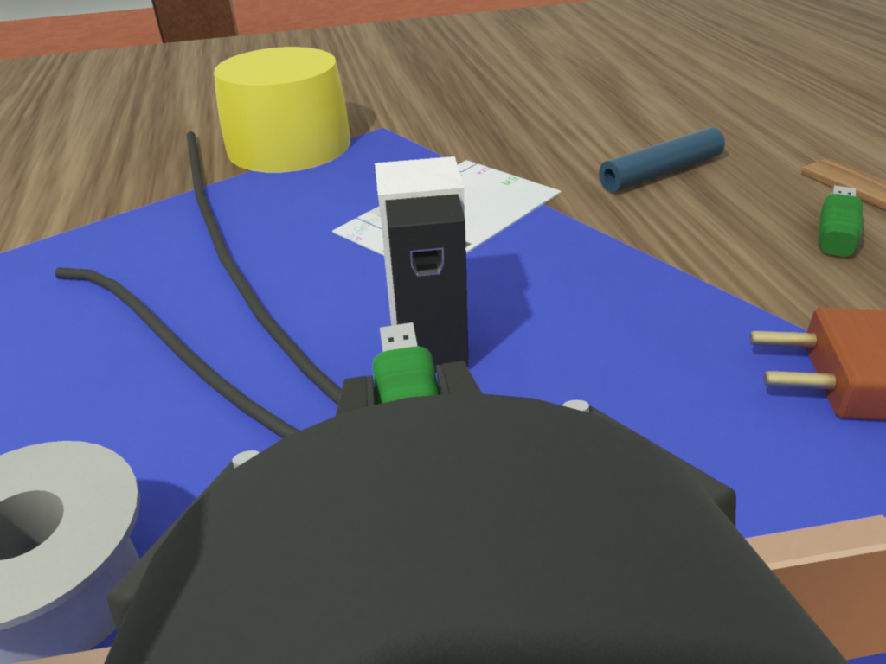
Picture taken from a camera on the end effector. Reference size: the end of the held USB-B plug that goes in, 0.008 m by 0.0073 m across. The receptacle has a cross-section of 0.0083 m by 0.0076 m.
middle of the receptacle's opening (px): [427, 262]
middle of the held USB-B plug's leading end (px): [398, 336]
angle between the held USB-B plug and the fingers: 17°
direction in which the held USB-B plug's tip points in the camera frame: [-0.15, -0.59, 0.79]
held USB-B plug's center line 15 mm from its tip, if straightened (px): [402, 376]
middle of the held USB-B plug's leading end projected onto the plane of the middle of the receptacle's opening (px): [390, 271]
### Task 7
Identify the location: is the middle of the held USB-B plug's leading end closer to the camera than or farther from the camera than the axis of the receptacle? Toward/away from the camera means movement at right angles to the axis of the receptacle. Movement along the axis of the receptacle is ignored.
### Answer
farther
